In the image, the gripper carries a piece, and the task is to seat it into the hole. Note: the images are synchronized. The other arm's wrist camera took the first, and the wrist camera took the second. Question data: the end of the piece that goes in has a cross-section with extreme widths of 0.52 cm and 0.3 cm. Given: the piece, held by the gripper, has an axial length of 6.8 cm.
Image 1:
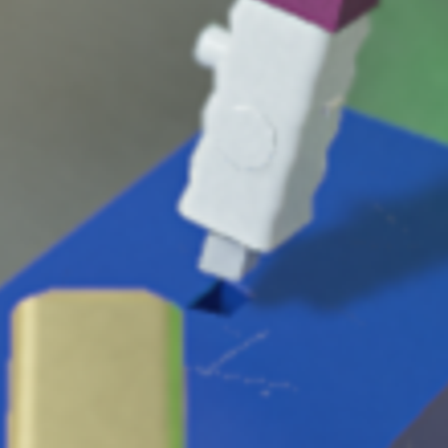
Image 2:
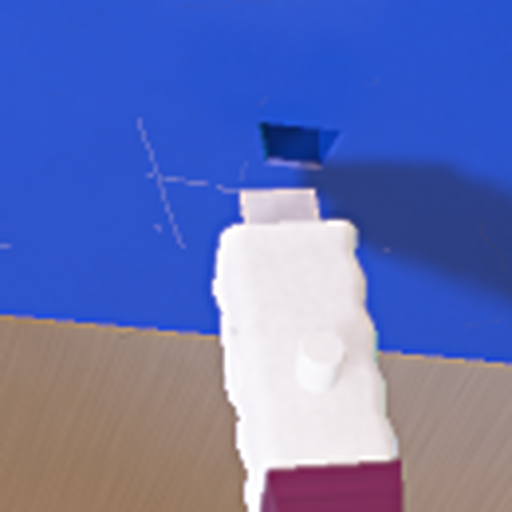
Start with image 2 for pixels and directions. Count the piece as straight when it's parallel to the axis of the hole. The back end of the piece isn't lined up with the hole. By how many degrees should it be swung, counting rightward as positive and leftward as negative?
-7.4°

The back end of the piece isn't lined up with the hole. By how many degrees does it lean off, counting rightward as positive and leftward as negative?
+7.4°

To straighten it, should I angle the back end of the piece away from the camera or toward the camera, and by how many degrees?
Toward the camera, 7.6 degrees

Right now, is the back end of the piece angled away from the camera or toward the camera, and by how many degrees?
Away from the camera, 7.6 degrees

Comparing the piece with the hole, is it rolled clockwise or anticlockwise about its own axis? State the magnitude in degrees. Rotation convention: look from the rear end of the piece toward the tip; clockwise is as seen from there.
anticlockwise, 2.9 degrees

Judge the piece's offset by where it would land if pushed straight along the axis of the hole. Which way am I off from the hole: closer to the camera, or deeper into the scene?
Deeper into the scene.

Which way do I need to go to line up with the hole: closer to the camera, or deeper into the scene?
Closer to the camera.

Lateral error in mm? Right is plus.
-1.7 mm

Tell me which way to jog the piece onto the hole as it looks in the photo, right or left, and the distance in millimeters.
Right, 1.7 millimeters
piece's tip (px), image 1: [230, 265]
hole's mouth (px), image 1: [223, 298]
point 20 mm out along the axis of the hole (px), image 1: [241, 85]
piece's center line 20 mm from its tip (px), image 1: [294, 44]
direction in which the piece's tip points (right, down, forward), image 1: [-0.22, 0.84, 0.49]
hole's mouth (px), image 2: [298, 146]
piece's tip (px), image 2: [274, 203]
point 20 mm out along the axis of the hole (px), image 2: [301, 361]
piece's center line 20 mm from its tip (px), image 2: [316, 447]
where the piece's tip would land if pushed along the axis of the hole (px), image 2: [273, 157]
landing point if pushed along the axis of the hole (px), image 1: [226, 311]

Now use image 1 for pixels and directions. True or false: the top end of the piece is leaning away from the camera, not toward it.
True

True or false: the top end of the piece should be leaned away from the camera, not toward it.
False
